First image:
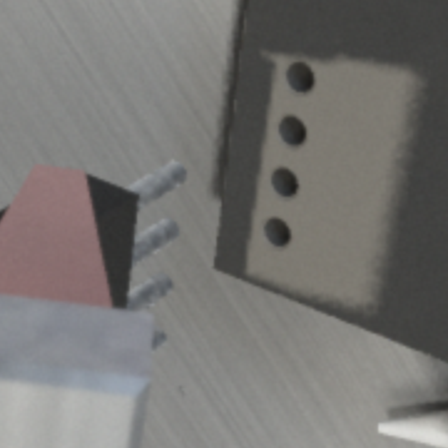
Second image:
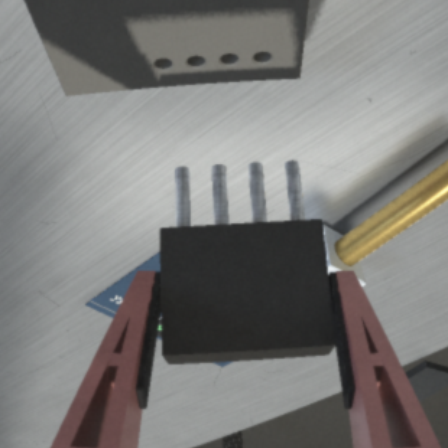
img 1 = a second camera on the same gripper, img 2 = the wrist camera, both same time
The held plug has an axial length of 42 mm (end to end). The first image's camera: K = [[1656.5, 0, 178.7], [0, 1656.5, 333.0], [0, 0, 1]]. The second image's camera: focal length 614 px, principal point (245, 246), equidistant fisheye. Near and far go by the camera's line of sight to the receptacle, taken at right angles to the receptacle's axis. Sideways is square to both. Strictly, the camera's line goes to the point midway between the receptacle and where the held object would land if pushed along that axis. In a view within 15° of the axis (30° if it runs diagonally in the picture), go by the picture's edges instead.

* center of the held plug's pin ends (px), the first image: (165, 257)
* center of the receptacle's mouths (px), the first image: (286, 157)
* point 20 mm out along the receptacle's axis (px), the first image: (211, 206)
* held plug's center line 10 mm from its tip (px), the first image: (121, 285)
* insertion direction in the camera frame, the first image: [0.54, -0.40, 0.74]
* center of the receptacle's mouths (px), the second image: (212, 61)
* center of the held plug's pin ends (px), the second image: (237, 166)
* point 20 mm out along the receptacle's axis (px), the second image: (216, 130)
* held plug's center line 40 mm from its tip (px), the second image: (248, 347)
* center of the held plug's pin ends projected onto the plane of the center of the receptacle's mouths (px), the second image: (229, 62)
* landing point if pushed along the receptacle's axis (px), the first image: (278, 182)
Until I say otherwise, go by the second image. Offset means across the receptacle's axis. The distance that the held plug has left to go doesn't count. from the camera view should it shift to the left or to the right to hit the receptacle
to the left
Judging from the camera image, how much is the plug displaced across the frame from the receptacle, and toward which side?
4 mm toward the right
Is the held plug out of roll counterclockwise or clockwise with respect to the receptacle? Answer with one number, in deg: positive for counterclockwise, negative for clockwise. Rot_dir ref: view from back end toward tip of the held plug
-1
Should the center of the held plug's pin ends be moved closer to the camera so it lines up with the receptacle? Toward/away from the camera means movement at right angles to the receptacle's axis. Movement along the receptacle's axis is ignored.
yes
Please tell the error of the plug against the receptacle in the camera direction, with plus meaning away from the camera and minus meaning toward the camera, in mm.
+1 mm
